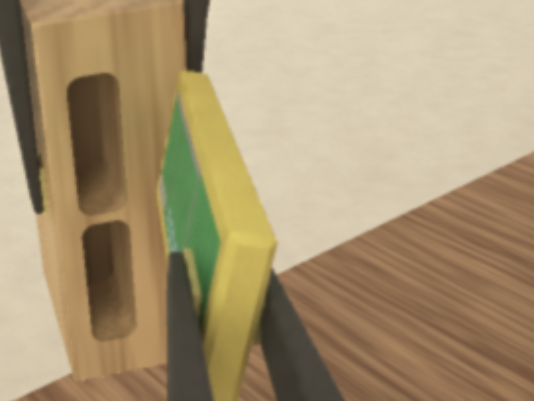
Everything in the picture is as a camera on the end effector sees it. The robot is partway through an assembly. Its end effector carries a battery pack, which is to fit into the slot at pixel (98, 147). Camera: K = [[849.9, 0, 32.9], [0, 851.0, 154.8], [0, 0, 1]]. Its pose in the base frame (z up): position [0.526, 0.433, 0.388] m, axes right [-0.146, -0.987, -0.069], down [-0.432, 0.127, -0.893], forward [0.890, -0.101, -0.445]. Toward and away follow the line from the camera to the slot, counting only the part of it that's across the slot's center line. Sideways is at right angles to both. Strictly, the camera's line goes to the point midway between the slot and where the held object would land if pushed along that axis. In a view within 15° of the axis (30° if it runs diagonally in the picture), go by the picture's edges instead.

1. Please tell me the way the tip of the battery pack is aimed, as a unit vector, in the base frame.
[0.97, -0.21, -0.09]
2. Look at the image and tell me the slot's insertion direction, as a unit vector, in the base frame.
[1.00, 0.00, 0.00]
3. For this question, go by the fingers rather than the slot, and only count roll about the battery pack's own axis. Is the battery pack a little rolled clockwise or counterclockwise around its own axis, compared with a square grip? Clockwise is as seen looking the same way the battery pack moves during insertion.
Clockwise
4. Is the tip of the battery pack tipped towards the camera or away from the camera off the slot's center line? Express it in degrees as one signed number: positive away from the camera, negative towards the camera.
10
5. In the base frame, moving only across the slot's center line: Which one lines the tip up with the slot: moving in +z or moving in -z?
-z
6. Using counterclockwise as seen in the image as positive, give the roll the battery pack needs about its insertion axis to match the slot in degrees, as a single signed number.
13
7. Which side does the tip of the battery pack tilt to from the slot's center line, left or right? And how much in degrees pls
8 deg right
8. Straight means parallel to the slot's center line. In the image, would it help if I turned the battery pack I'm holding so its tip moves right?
No
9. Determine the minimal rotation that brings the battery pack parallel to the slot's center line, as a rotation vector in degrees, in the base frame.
[0, -5, 12]
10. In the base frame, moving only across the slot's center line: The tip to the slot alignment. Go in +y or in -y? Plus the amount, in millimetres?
22 mm +y
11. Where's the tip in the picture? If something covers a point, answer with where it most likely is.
[181, 134]
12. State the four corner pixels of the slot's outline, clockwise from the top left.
[64, 79], [117, 70], [128, 209], [79, 218]
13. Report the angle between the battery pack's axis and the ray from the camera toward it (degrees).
21
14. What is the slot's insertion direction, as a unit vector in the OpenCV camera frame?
[-0.15, -0.43, 0.89]
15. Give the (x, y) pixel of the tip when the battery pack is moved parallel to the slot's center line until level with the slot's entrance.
[179, 131]
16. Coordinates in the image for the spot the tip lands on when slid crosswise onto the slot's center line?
[99, 150]
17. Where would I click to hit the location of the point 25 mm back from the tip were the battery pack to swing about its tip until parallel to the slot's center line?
[213, 178]
